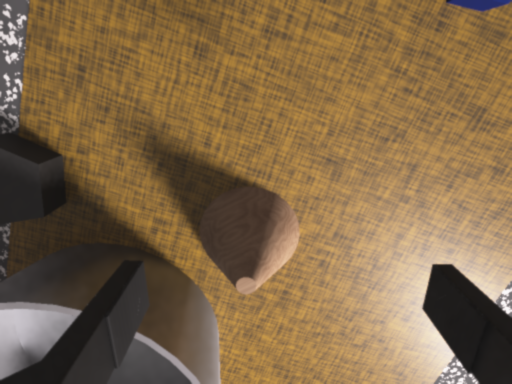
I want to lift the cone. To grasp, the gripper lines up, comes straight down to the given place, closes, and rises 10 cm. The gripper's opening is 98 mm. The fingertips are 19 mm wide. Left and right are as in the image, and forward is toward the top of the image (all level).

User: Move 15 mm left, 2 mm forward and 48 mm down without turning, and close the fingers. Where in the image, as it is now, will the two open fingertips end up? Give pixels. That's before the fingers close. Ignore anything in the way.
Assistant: [148, 219] and [347, 221]

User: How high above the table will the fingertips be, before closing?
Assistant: 34 mm

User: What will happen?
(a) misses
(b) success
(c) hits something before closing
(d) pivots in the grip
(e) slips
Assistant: a

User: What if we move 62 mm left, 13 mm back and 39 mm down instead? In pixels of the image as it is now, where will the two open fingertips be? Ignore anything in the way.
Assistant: [50, 255] and [251, 257]

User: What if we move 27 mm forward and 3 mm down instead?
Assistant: [139, 208] and [438, 211]

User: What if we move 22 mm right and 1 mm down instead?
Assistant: [210, 282] and [489, 285]

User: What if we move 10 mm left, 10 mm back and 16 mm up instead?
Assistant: [101, 339] and [413, 344]
